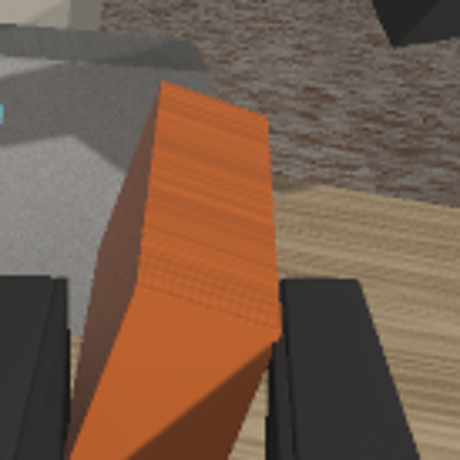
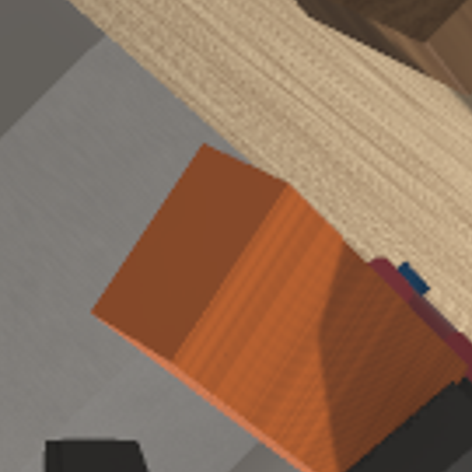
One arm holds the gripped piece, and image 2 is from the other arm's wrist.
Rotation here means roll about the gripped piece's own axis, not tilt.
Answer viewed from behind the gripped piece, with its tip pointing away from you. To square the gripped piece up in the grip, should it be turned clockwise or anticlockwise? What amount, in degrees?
19° anticlockwise
